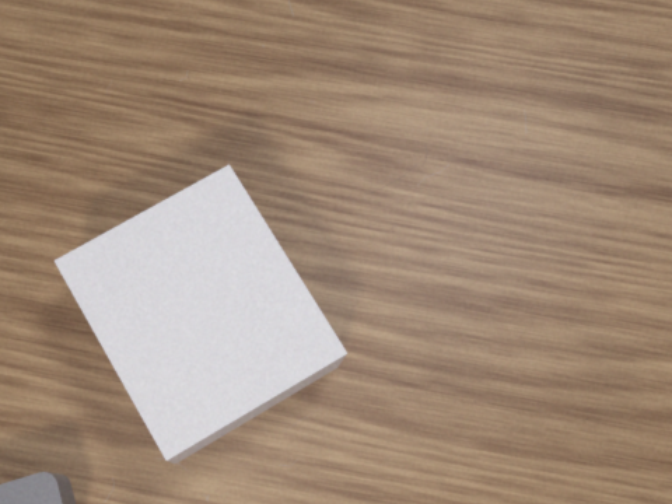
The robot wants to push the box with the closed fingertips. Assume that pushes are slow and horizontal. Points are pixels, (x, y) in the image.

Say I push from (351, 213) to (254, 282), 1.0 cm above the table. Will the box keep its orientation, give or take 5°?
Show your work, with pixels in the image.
In the image, it goes mostly left.
The center of mass is at (201, 316).
The push's line passes through the center of mass.
Pushing left, through the center of mass, slides it with almost no turn.
Answer: Yes.
